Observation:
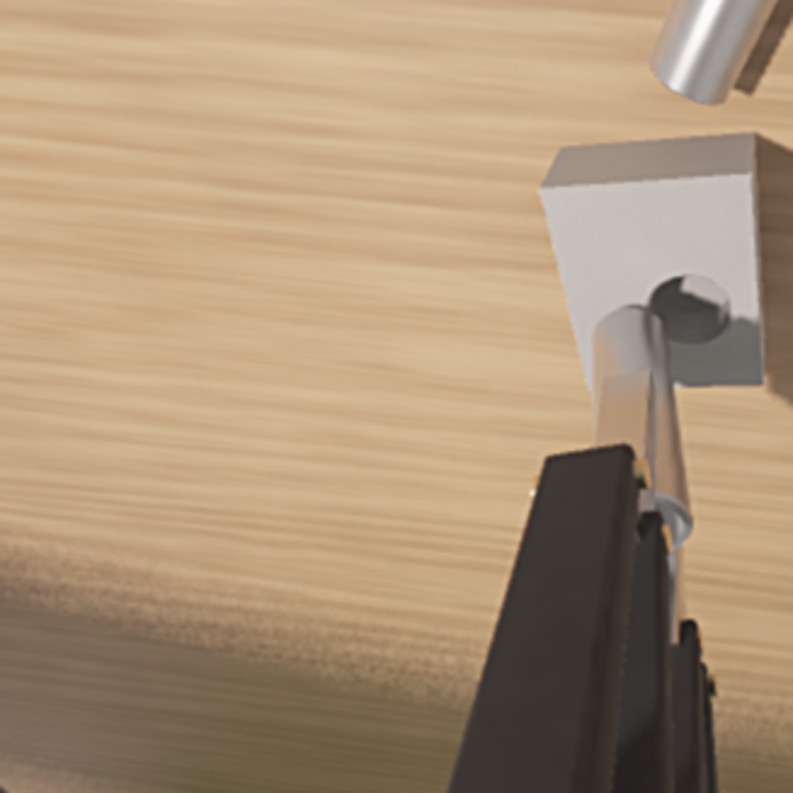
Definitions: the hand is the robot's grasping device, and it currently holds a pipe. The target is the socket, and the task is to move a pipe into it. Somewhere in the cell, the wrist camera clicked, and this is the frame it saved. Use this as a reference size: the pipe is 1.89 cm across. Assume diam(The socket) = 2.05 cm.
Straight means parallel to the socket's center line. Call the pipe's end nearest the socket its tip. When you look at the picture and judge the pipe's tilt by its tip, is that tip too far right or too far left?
The tip is too far left.

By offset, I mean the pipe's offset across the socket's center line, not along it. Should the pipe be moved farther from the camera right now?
No

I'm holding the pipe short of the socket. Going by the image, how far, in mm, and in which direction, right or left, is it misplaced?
13.2 mm, left
